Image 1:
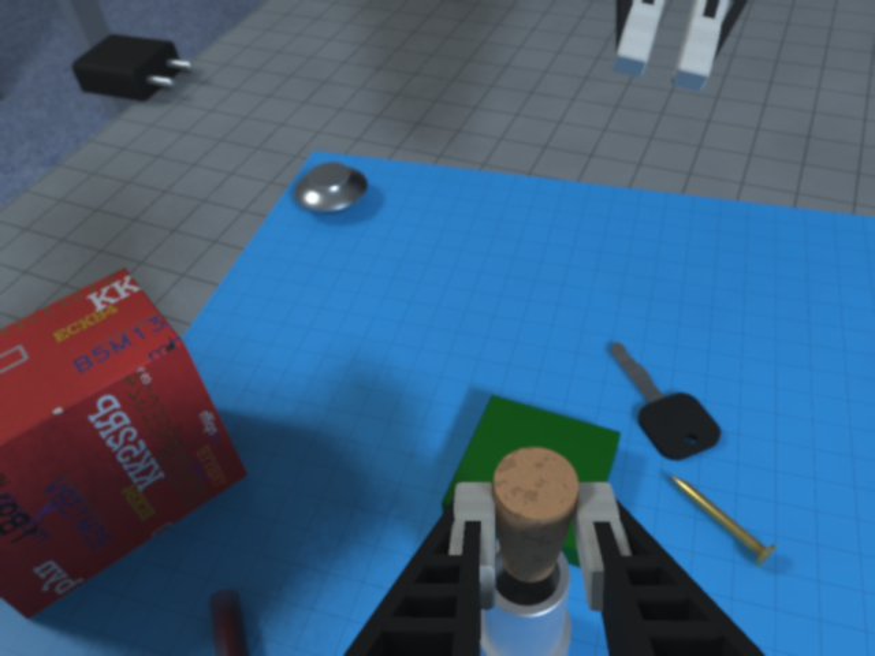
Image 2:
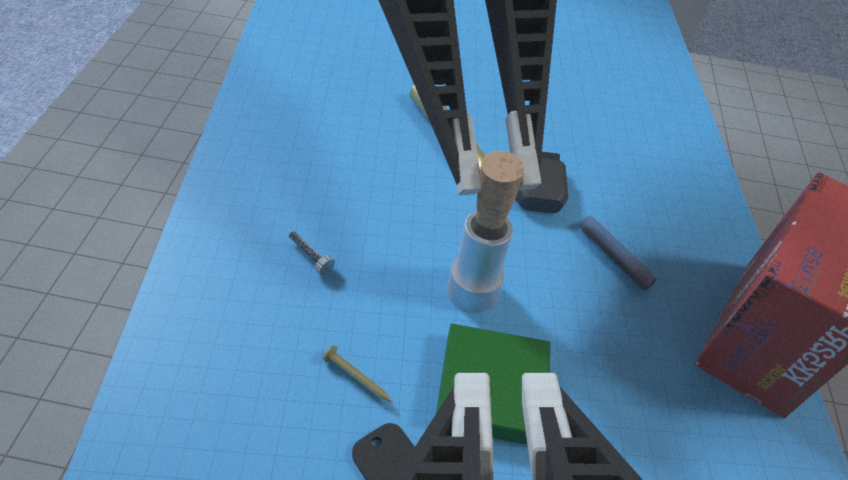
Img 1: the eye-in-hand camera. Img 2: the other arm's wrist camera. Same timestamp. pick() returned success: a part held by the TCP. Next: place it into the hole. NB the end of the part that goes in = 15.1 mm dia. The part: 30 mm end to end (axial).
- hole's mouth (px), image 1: (525, 572)
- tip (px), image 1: (528, 556)
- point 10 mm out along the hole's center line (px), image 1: (526, 551)
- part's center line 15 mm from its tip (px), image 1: (532, 521)
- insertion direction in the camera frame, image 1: [0.07, 0.68, 0.73]
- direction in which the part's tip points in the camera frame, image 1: [0.04, 0.70, 0.71]
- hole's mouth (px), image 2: (489, 226)
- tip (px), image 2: (490, 217)
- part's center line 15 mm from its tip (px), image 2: (496, 192)
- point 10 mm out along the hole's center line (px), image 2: (493, 209)
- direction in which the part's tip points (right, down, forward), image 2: [-0.07, 0.62, 0.78]
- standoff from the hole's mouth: 0.006 m
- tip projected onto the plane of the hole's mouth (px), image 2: (488, 227)
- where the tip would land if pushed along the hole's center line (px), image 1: (528, 568)
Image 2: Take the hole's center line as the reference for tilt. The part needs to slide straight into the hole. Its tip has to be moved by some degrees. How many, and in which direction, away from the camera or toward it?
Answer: 2.6 degrees, toward the camera.
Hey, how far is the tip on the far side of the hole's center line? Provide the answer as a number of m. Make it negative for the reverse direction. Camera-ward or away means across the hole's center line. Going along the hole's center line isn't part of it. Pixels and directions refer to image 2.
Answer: -0.001
